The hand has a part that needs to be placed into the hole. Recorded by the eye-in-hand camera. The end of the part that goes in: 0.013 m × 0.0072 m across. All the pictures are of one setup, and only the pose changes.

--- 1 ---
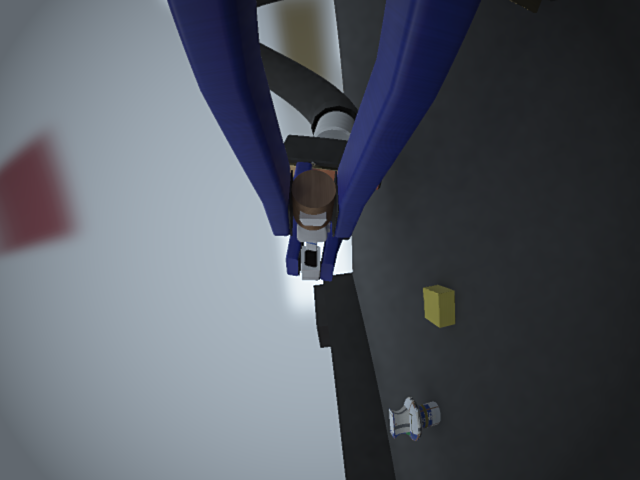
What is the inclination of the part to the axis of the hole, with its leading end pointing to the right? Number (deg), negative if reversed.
0.0
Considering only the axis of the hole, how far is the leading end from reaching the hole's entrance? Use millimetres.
24.4 mm

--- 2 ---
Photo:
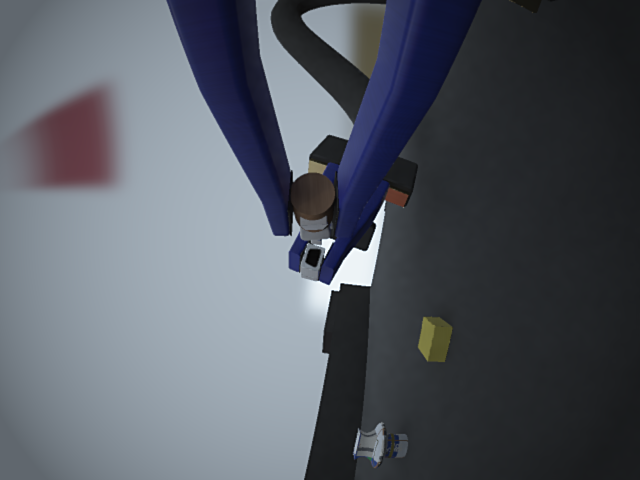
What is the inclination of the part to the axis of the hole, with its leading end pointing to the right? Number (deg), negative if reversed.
3.6
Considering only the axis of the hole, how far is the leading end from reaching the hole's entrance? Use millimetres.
23.6 mm

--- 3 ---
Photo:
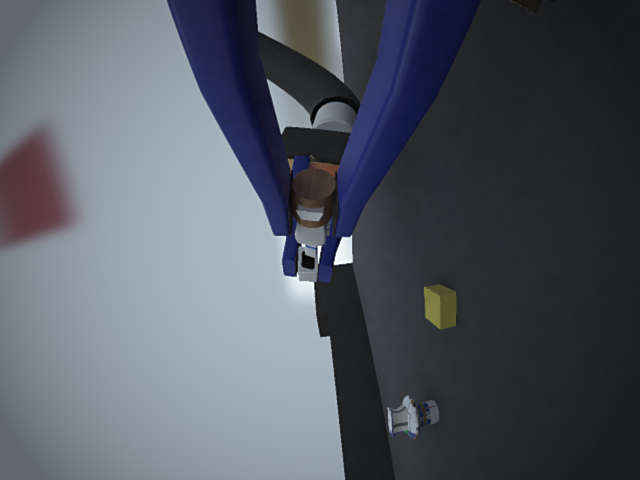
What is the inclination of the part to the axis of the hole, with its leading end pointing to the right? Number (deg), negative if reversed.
0.4
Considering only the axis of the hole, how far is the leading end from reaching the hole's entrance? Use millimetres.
17.9 mm

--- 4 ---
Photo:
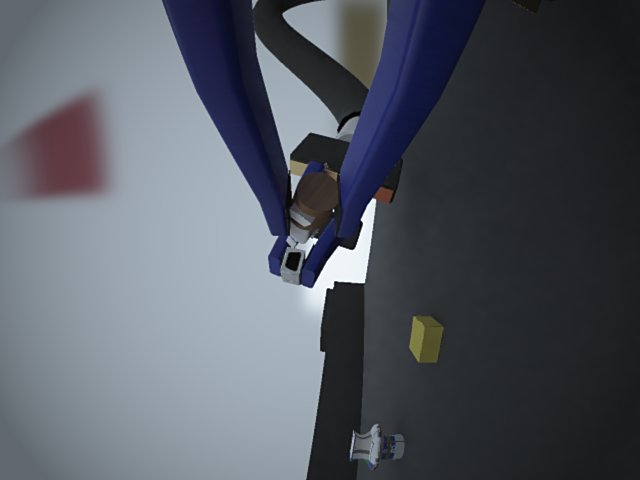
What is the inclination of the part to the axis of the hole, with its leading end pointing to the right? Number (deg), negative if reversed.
-13.7
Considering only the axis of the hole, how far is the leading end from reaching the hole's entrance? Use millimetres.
19.3 mm

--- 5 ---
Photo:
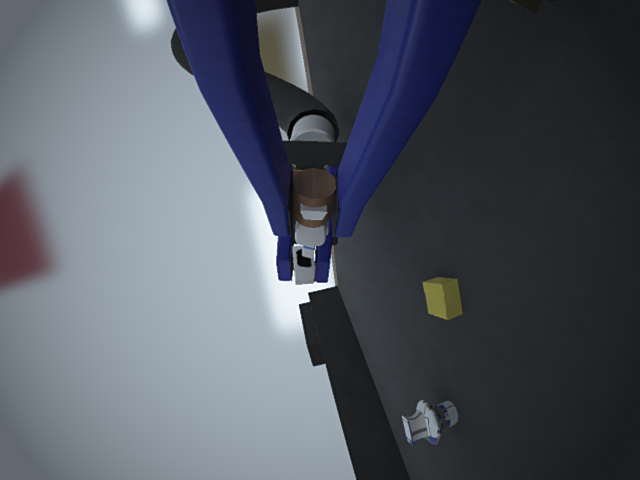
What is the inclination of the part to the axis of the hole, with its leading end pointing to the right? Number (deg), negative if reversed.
-1.3
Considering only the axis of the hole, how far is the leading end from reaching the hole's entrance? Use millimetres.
8.3 mm

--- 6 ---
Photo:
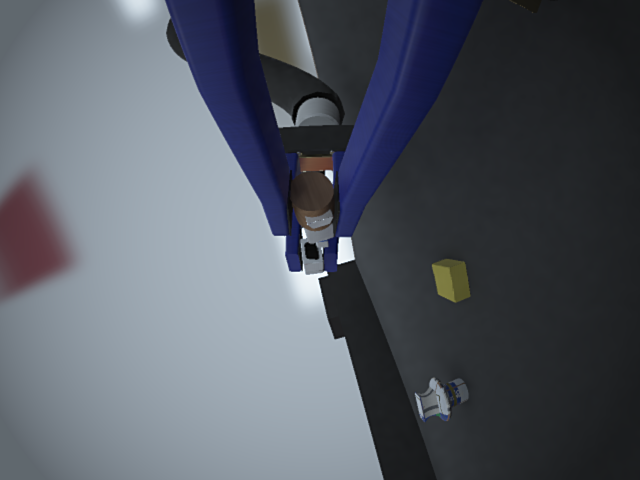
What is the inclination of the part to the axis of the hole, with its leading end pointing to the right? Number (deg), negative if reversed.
4.1
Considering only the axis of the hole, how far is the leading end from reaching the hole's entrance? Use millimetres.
11.9 mm

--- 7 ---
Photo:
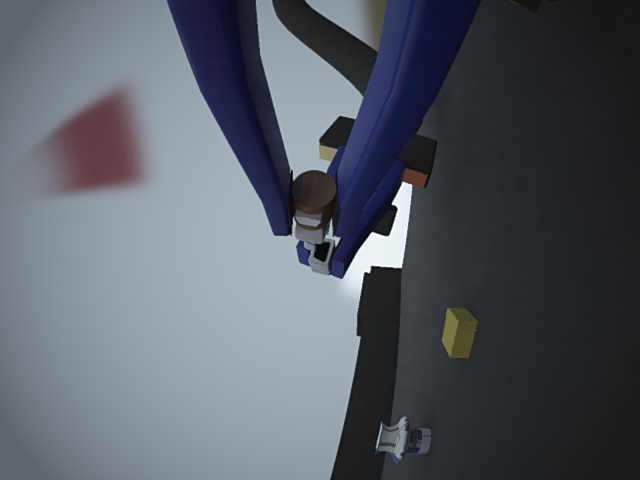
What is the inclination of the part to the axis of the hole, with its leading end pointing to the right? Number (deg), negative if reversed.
-8.4
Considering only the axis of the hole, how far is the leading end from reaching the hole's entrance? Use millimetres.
9.9 mm

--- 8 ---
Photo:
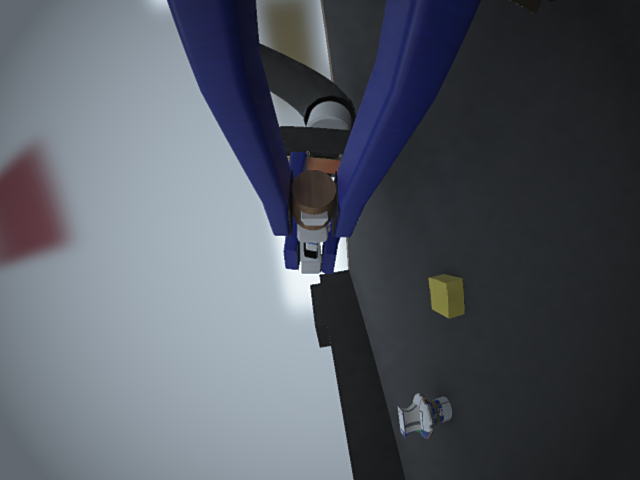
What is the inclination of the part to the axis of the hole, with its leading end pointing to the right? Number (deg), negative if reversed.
0.0
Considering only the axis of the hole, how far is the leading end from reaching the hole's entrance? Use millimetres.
8.6 mm
